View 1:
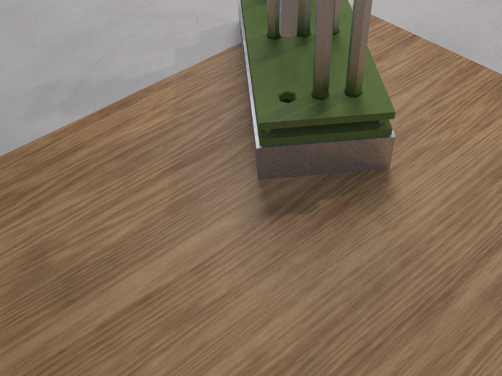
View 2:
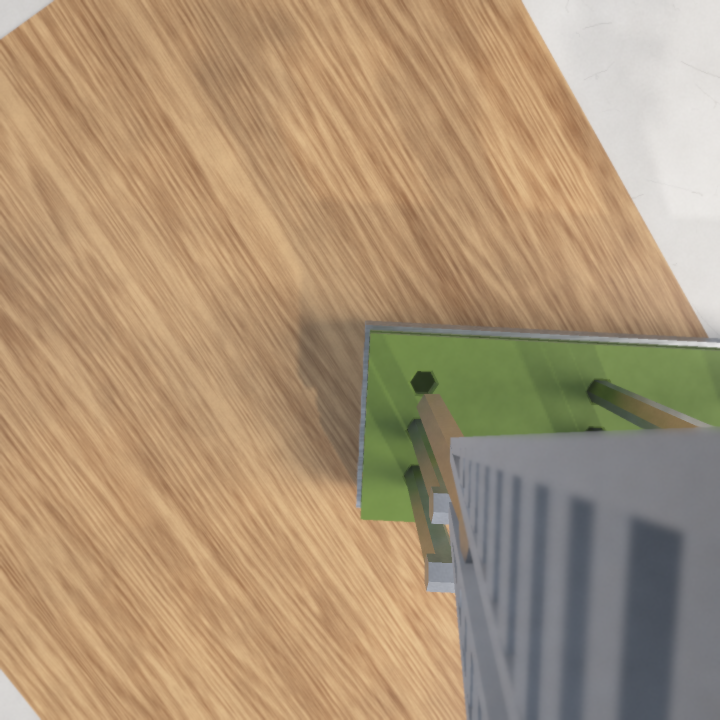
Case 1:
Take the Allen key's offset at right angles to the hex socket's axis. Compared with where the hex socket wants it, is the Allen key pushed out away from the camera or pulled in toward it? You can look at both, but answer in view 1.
Pulled in
